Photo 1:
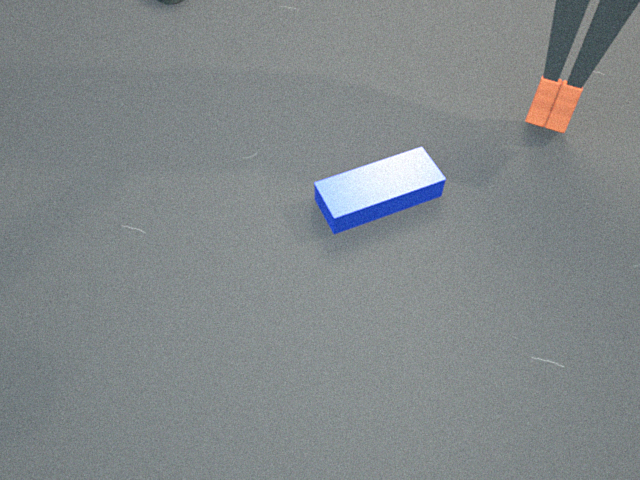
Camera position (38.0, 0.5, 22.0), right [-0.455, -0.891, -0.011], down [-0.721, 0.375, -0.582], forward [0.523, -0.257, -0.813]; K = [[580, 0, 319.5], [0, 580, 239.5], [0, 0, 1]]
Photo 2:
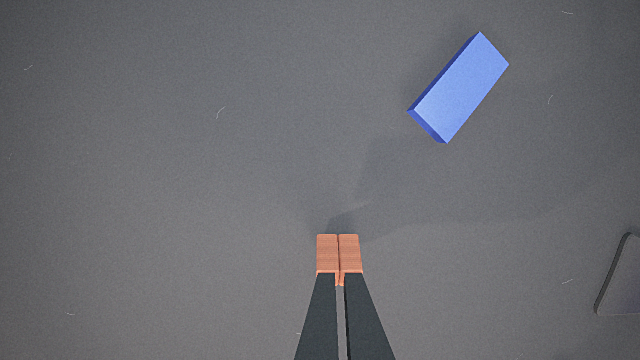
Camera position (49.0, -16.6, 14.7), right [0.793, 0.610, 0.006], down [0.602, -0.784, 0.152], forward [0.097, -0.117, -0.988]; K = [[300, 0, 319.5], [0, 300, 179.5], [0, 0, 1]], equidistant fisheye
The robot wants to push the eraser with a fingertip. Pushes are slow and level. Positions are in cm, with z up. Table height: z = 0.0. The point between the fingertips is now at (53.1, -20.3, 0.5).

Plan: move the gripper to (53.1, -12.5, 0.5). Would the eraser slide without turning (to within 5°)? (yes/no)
yes

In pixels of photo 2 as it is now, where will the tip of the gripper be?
(433, 120)

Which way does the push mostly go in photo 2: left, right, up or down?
up

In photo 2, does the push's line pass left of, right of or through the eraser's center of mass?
Through it
